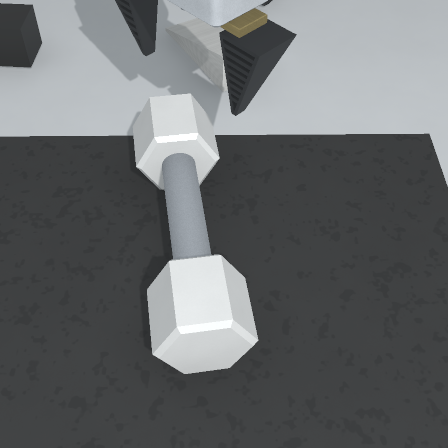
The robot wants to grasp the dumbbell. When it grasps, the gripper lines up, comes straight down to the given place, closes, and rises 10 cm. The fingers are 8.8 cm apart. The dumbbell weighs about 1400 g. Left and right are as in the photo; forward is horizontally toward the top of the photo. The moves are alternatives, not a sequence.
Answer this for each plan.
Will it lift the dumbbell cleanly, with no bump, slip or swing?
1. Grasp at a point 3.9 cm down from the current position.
No
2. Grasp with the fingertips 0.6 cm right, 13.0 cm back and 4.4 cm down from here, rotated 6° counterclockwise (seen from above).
No
